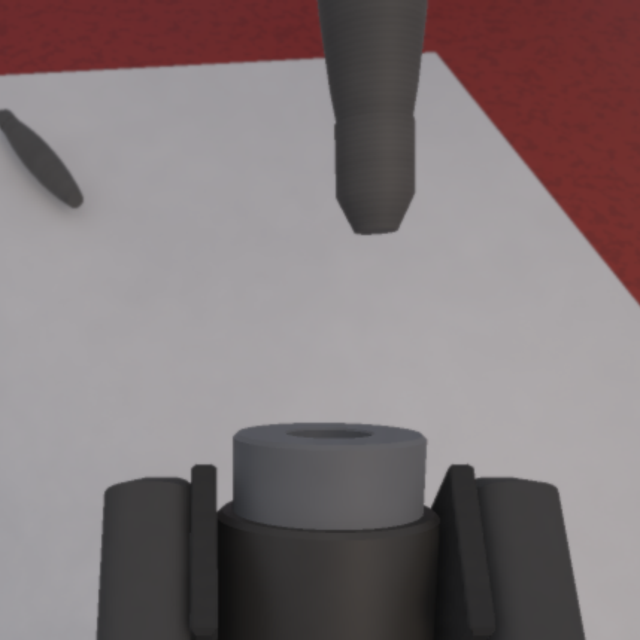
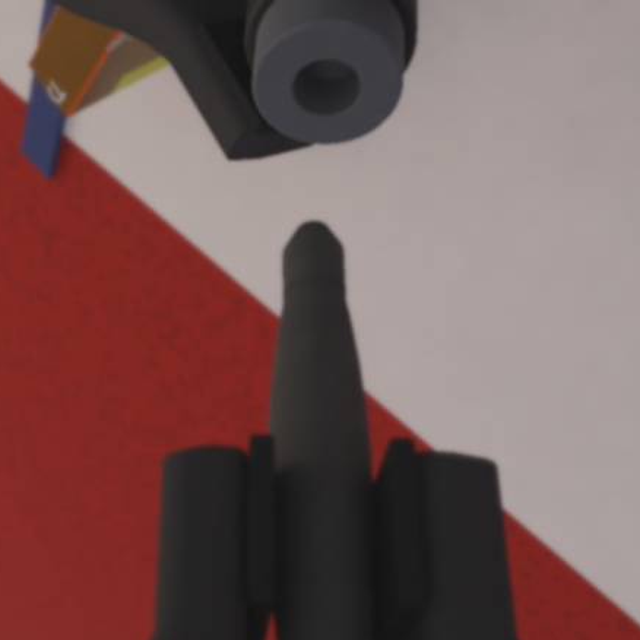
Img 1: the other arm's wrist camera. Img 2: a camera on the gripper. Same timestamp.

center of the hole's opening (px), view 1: (329, 432)
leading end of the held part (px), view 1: (376, 231)
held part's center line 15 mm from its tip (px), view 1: (373, 48)
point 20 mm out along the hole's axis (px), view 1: (335, 199)
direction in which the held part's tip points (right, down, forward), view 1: [0.04, 0.98, 0.17]
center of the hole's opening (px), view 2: (326, 89)
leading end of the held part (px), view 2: (312, 232)
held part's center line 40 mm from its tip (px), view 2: (321, 562)
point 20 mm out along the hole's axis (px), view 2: (317, 224)
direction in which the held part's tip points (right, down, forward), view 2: [0.03, -0.91, 0.42]
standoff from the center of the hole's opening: 17.5 mm
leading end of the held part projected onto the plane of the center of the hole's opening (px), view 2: (320, 116)
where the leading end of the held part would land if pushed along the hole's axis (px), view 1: (368, 430)
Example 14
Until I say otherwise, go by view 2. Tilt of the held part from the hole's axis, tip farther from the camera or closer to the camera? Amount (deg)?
farther, 1 deg
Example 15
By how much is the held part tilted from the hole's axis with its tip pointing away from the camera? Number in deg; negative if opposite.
1
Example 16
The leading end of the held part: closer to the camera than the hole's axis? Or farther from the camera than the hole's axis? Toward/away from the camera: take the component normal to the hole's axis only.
farther
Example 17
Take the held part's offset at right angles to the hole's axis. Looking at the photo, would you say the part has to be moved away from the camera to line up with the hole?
No
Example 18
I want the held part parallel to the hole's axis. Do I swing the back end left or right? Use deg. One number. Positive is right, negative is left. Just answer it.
-4
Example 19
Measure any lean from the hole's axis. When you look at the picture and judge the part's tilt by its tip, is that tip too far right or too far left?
The tip is too far left.
